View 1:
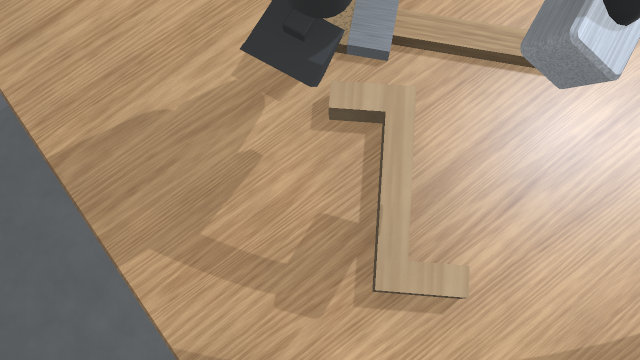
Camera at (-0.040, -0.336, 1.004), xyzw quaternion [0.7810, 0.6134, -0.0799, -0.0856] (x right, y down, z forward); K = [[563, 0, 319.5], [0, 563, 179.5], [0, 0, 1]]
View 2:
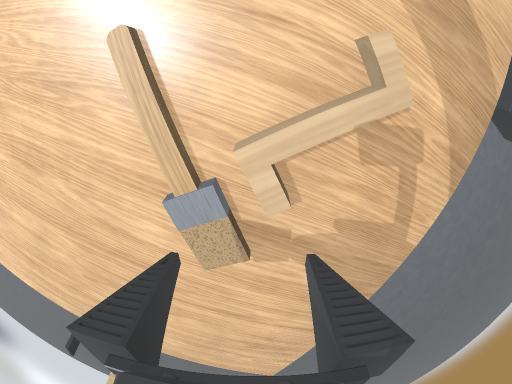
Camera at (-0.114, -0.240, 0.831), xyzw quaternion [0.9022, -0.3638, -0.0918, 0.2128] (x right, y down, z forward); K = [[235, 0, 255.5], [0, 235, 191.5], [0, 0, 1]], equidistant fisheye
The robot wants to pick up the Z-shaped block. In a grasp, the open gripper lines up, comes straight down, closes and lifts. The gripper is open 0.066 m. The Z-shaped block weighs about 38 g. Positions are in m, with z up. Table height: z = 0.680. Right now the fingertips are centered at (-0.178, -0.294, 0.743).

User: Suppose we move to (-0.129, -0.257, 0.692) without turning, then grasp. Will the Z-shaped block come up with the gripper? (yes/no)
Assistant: no
